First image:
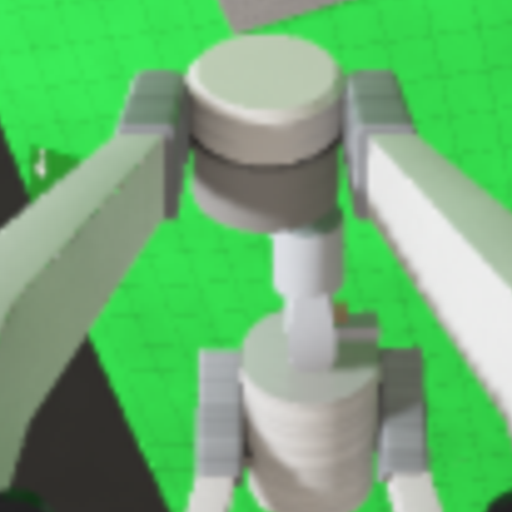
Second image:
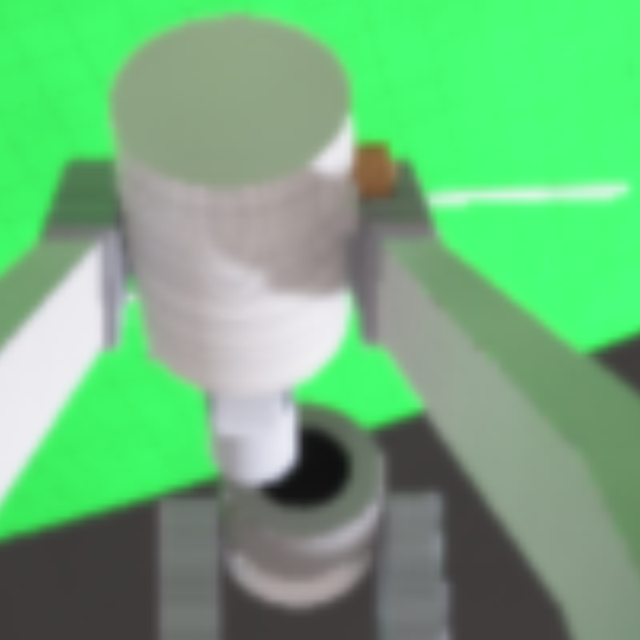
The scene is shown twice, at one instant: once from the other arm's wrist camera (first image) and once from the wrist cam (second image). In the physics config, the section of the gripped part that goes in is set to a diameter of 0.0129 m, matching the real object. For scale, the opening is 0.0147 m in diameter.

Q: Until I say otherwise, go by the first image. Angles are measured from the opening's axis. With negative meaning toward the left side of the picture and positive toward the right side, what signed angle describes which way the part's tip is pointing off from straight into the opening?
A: -2°
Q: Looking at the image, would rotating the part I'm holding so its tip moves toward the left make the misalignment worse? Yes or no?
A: Yes
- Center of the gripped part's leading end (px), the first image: [308, 215]
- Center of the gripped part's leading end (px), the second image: [252, 447]
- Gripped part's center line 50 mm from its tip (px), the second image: [238, 237]
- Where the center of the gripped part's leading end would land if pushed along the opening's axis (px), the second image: [252, 469]
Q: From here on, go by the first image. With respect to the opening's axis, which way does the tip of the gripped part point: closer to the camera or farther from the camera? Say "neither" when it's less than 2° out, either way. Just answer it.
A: neither
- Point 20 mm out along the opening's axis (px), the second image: [305, 393]
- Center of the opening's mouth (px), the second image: [301, 466]
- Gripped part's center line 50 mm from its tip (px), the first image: [310, 402]
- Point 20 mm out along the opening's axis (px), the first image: [265, 270]
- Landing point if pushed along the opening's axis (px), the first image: [309, 187]
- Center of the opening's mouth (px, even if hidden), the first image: [265, 186]
